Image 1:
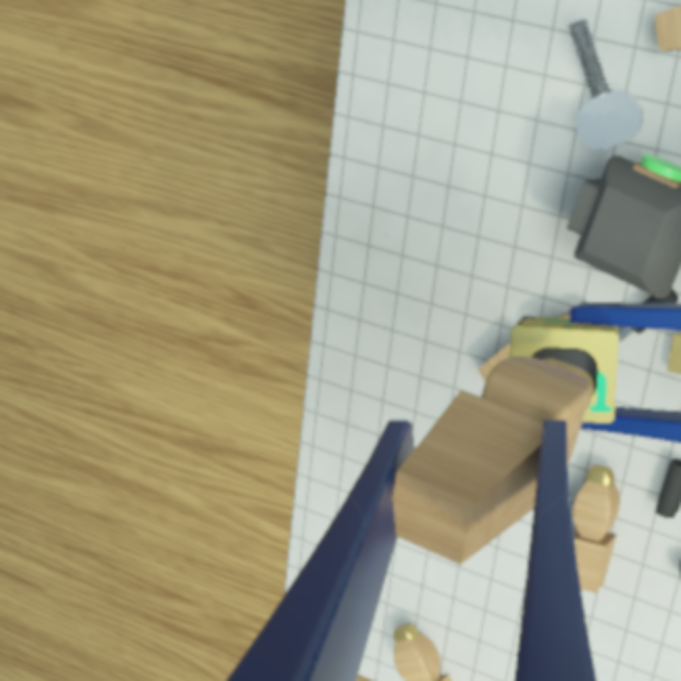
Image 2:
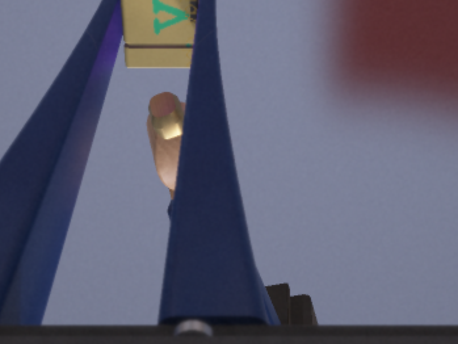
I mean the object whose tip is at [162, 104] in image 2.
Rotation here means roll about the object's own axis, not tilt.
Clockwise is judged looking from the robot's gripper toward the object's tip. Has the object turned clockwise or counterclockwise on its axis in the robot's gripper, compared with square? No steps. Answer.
Clockwise
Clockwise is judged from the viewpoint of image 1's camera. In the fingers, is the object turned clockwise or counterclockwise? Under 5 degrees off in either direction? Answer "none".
Clockwise
